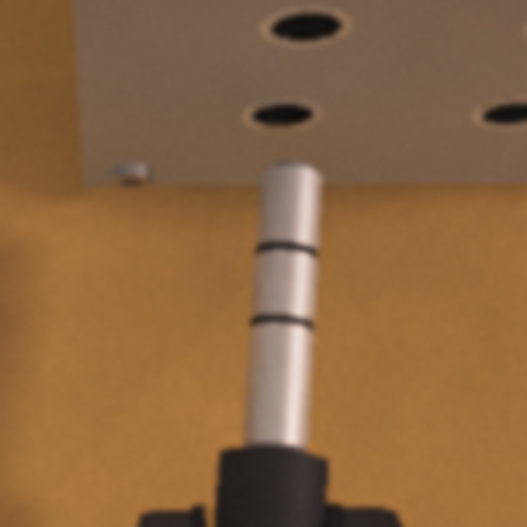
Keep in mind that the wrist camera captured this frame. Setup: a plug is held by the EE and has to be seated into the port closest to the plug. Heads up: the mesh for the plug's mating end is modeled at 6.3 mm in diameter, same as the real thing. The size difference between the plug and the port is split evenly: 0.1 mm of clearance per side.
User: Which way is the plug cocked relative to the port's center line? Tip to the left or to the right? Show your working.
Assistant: Tip at x=291, y=168
30 mm back along its center line: x=273, y=457
If it were straight, that would be at x=307, y=460
The difference has a component of 33.6 px to the left
At about 10.37 px/mm, that's 33.6 / 10.37 = 3.2 mm
Its tail end leans asin(3.2 / 30) = 6° that way, so its tip points to the right
=> right
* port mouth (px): x=282, y=115
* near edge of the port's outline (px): x=281, y=103
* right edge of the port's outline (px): x=313, y=113
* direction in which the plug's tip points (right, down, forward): [0.10, -0.91, 0.39]
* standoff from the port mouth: 5.6 mm
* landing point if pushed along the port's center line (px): x=289, y=118
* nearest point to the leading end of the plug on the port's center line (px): x=284, y=165
